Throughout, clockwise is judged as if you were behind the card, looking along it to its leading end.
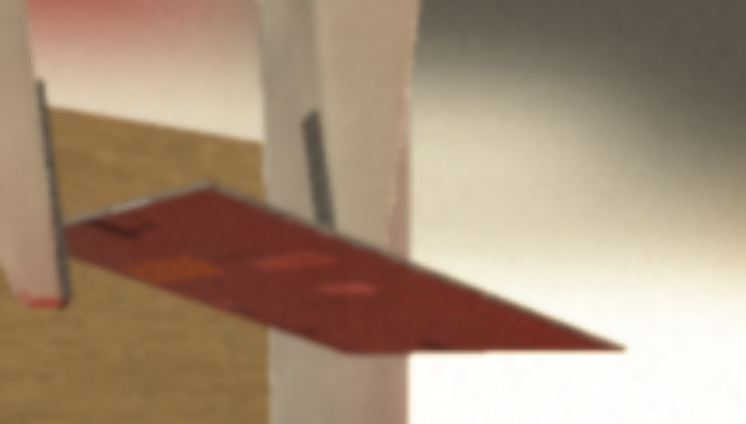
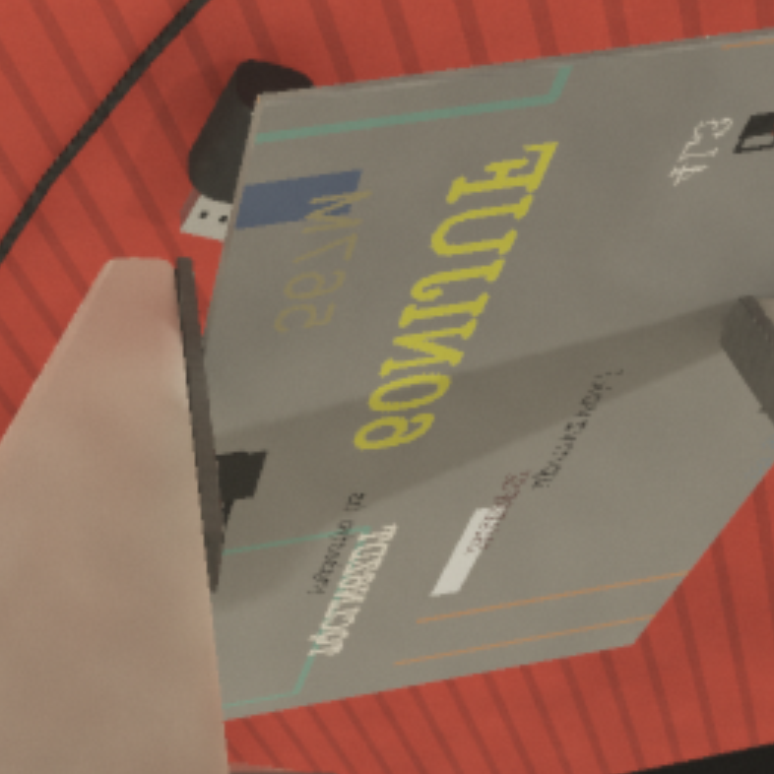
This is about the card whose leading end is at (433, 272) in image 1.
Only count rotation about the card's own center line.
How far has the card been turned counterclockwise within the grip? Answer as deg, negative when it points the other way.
+16
